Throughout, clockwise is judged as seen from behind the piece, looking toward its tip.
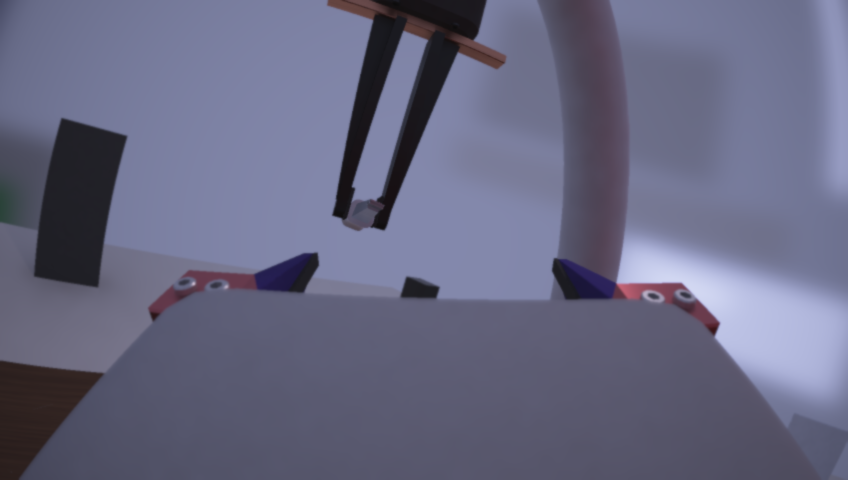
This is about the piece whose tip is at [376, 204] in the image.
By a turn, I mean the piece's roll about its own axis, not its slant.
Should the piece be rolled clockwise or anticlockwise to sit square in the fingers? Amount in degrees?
clockwise, 7 deg
